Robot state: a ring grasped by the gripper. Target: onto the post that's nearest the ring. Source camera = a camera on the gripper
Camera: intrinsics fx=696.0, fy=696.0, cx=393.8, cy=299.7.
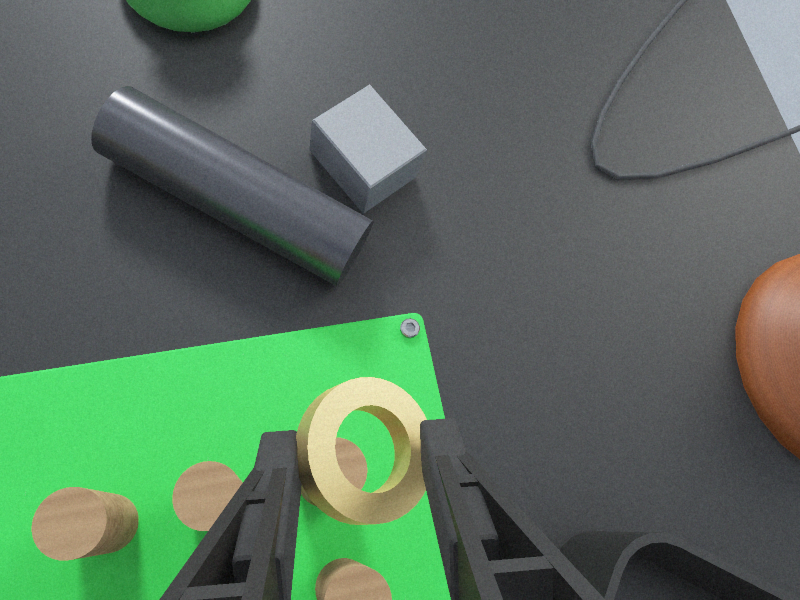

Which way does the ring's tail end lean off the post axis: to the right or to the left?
Right
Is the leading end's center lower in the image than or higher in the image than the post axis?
Higher
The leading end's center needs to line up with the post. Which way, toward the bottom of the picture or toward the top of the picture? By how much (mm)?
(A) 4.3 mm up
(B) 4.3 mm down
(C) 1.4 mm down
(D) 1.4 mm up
C
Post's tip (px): (335, 470)
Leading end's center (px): (358, 452)
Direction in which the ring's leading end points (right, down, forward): [-0.51, 0.29, 0.81]
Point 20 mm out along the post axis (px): (342, 463)
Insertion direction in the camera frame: [-0.16, 0.30, 0.94]
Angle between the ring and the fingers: 43°
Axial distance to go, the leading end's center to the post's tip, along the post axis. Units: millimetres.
Hard to tell from nearly end-on: about 20 to 39 mm. A side view would help.
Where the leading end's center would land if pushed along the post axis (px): (344, 464)
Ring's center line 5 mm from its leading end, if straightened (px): (361, 449)
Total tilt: 22°
